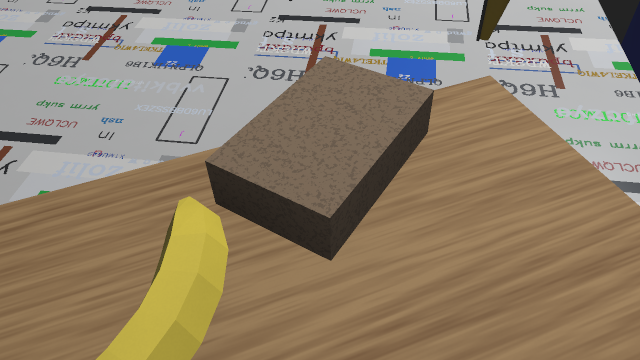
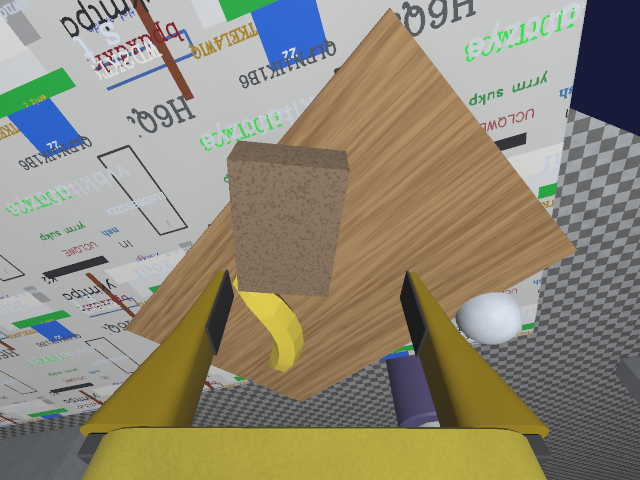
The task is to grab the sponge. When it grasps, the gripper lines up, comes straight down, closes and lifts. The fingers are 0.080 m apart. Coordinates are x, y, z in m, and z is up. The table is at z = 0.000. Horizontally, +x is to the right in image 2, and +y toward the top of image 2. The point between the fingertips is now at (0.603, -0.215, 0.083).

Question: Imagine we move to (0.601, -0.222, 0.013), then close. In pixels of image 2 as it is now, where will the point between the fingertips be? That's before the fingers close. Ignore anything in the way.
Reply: (315, 215)

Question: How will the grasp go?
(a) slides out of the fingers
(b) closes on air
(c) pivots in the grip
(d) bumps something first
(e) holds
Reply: d
